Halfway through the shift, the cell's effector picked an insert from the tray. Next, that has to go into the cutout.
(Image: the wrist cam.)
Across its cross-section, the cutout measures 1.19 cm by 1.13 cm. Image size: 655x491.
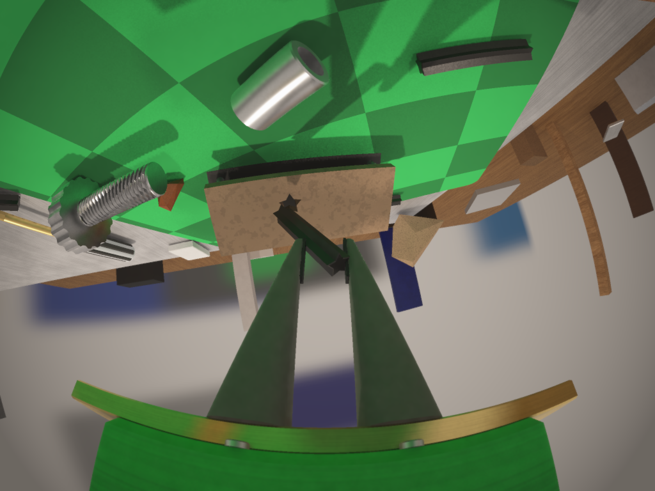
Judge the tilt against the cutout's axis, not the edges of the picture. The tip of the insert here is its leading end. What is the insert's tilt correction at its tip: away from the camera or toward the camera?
The tip needs 2° toward the camera.
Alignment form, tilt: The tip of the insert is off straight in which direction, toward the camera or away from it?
The tip is off straight by 2° away from the camera.
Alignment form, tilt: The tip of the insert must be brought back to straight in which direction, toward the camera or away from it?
The tip must be brought back 2° toward the camera.
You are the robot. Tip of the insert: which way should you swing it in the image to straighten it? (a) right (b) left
a
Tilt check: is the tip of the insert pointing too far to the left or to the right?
left
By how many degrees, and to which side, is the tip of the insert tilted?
16° to the left
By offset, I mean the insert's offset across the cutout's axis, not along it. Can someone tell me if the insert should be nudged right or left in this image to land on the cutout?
It should be nudged right.
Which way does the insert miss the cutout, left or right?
left
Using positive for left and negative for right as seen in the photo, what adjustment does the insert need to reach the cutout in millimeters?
-5.4 mm
